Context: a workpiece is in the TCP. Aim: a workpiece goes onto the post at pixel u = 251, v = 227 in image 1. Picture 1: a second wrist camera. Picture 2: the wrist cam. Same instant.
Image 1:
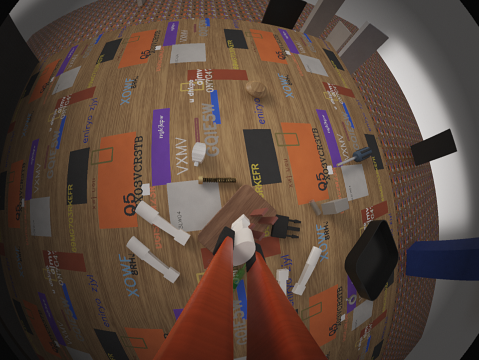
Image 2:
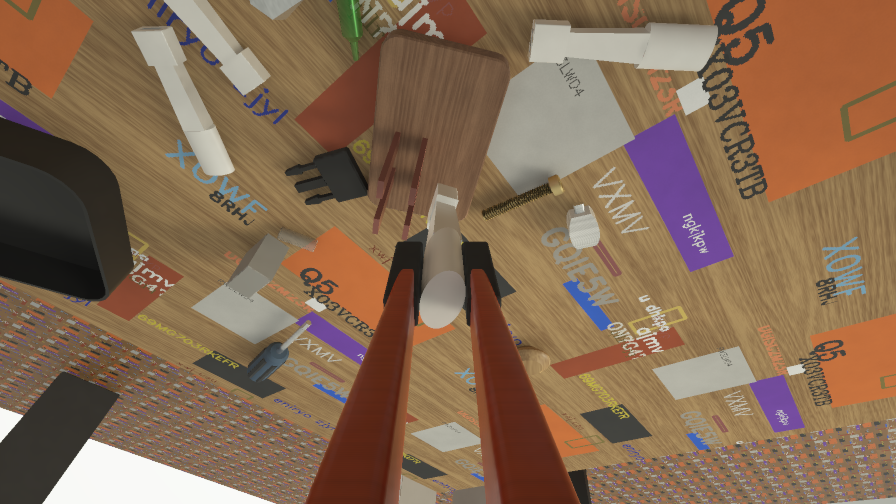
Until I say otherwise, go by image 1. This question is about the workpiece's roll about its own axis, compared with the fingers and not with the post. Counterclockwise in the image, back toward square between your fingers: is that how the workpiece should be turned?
Yes

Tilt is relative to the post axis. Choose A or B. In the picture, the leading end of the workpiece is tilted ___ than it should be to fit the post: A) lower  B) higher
B

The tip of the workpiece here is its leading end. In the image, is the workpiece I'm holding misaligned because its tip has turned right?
Yes

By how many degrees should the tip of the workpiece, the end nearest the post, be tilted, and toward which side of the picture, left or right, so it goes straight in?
12° to the left

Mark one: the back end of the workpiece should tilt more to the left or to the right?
right

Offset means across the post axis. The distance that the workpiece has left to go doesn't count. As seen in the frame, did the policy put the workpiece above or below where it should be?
Above

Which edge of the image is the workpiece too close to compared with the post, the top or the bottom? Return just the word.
top

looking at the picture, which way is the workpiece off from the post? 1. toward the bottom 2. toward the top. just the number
2

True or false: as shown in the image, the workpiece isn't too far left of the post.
False

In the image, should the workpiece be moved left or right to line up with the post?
Right

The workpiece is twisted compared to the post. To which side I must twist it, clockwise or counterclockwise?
Counterclockwise
